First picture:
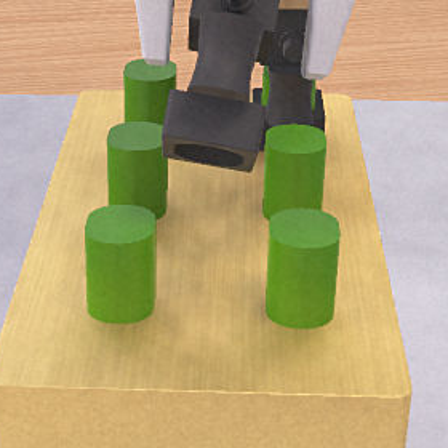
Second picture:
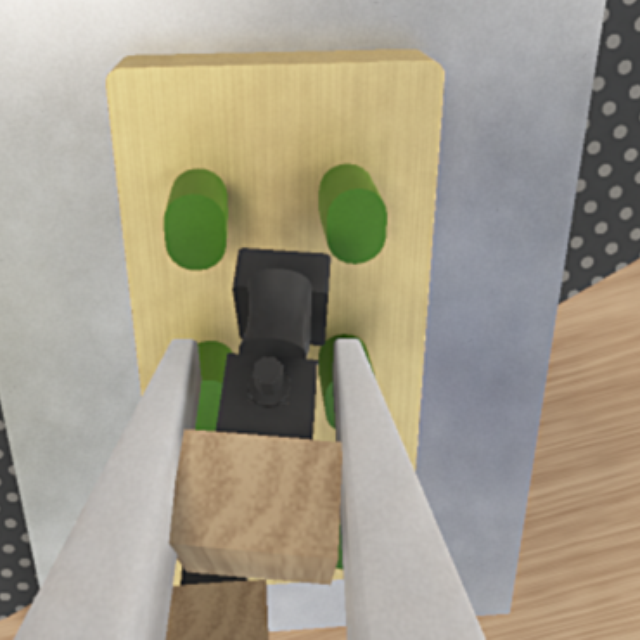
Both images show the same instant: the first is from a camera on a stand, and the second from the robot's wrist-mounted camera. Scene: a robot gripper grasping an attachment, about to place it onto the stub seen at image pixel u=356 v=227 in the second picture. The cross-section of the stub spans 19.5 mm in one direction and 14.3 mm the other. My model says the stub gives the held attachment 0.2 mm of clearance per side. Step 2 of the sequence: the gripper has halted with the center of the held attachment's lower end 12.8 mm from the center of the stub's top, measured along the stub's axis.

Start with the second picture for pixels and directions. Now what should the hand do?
Swing the attachment's back end 15 deg right and 29 deg towards the camera, pivoting on its leading end. Shift the attachment 19 mm right and 2 mm towards the camera. Then push it straight on.
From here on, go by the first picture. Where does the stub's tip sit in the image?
(120,223)
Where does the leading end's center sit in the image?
(208,155)
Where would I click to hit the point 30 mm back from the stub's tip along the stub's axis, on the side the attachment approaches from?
(117,81)
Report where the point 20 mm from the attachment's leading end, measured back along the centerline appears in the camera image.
(225,59)
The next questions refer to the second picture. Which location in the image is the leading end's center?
(285,279)
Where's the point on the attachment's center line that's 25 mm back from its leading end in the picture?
(273,388)
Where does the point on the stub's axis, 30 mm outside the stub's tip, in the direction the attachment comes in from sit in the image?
(381,288)
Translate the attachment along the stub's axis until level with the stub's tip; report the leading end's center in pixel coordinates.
(282,254)
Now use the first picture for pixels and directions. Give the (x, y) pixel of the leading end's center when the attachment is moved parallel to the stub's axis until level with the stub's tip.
(207,213)
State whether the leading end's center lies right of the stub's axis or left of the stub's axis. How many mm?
18 mm right
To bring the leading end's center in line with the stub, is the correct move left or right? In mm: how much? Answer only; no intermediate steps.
18 mm left
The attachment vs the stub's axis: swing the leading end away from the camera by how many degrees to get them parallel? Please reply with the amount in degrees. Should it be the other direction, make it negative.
+31
